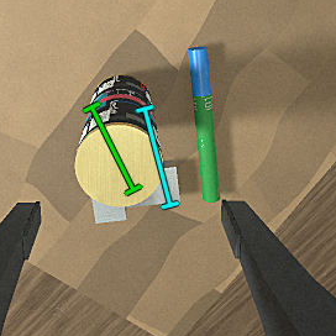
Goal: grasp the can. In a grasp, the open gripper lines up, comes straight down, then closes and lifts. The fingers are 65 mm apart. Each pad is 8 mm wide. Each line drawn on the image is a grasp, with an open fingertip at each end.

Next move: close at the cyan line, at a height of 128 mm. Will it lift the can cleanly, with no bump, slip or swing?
No.
